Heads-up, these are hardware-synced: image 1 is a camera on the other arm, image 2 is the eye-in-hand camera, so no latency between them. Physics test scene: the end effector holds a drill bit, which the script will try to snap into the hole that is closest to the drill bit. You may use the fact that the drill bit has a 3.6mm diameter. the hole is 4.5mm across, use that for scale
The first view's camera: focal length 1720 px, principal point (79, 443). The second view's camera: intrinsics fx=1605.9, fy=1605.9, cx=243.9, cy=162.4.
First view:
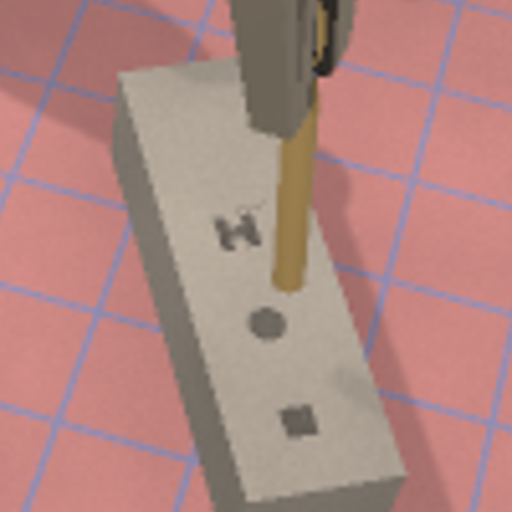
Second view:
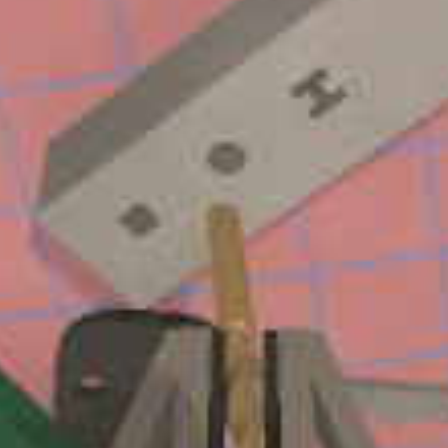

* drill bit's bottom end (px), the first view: (288, 283)
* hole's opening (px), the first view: (267, 323)
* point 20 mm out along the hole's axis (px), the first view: (294, 218)
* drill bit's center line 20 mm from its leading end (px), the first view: (297, 150)
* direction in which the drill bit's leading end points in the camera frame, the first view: [0.05, 0.59, 0.80]
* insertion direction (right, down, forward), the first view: [-0.05, 0.49, 0.87]
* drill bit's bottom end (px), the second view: (222, 216)
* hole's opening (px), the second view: (226, 158)
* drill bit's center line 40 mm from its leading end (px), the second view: (249, 426)
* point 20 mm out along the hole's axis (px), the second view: (225, 264)
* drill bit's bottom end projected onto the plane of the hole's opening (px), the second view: (223, 167)
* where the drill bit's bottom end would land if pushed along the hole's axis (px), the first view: (275, 330)

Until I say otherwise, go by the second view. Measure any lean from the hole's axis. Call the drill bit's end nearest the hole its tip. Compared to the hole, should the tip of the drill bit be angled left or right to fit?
Right.

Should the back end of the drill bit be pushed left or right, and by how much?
Left, 4°

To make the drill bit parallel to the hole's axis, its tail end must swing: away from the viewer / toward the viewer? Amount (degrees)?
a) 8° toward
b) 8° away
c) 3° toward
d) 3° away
b

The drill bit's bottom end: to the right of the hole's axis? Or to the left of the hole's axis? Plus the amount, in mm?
0 mm

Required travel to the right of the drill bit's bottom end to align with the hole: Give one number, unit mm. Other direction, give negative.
0

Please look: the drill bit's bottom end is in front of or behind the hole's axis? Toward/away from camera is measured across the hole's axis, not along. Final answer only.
behind

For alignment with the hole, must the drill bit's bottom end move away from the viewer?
no

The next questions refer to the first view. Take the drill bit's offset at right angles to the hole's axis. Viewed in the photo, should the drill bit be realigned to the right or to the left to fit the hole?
Left
